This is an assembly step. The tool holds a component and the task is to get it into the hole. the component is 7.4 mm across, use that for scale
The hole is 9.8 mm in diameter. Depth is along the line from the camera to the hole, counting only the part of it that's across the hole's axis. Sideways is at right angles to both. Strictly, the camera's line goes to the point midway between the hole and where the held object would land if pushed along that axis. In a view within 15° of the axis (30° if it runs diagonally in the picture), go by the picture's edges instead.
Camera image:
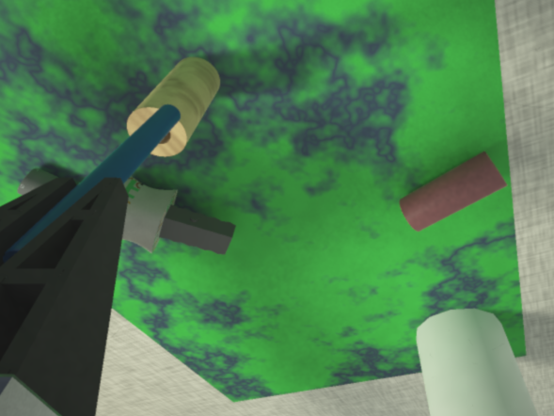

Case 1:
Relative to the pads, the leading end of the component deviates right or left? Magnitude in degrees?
1° left
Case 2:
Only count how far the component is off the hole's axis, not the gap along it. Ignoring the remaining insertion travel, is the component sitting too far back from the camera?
No.
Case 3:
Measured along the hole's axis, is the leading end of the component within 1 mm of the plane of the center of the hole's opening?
yes
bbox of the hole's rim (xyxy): [143, 121, 170, 144]
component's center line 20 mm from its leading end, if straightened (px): (146, 145)
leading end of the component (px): (170, 114)
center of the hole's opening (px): (157, 133)
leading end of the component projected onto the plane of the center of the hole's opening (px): (170, 113)
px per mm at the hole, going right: 3.0
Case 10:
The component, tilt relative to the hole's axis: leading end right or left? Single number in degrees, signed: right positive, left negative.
4
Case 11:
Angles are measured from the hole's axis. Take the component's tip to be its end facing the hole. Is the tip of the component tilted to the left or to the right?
The tip is tilted to the right.
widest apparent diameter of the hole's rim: 29 px
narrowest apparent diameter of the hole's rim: 20 px
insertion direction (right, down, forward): [0.00, -0.59, 0.81]
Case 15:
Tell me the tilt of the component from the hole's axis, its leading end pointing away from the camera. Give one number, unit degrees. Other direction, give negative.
5
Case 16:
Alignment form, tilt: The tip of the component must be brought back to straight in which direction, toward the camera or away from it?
The tip must be brought back 5° toward the camera.
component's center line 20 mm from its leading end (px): (145, 139)
